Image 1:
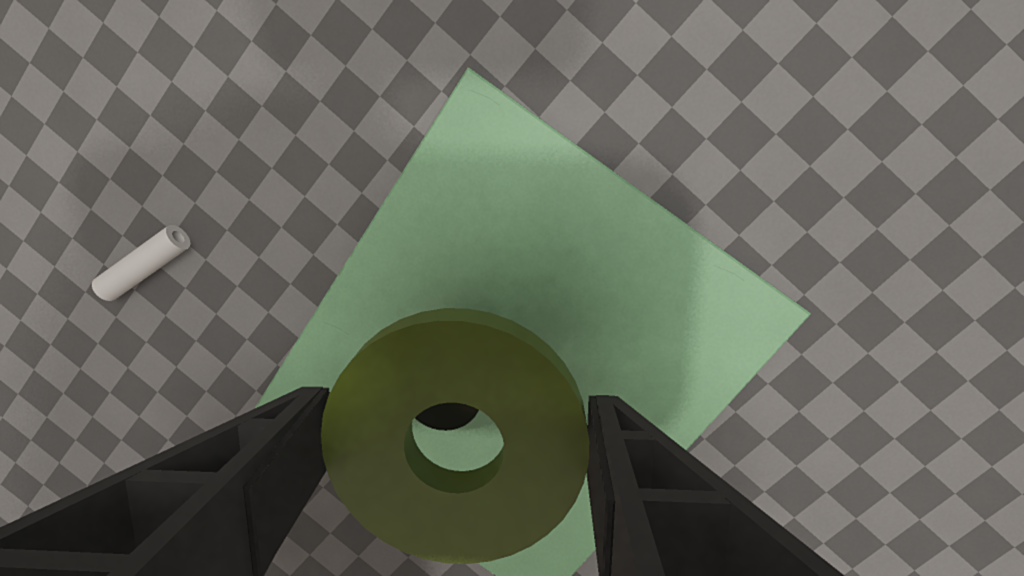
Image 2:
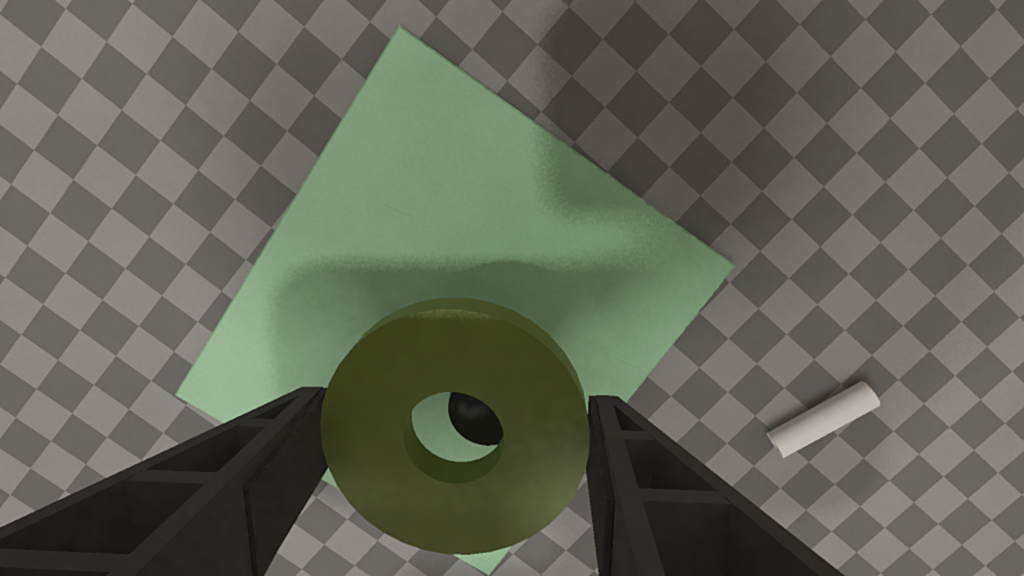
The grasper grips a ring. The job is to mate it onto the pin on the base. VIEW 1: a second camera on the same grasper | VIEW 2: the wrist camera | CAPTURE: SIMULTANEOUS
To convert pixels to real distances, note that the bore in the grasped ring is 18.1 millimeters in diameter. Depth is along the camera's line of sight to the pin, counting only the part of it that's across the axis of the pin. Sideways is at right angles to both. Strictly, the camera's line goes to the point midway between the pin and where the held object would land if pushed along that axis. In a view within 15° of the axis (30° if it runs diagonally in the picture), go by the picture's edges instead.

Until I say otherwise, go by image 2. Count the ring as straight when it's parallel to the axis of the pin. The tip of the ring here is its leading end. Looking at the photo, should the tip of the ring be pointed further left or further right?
It should be pointed further left.
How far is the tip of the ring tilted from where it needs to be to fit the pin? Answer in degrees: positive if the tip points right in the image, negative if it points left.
+4.1°
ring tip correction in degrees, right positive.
-4.1
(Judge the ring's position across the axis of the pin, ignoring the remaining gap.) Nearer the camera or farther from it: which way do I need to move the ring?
Farther from it.
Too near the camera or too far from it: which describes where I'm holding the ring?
Too near the camera.
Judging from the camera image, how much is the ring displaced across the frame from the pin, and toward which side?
5.8 mm toward the left
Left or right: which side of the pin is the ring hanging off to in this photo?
left
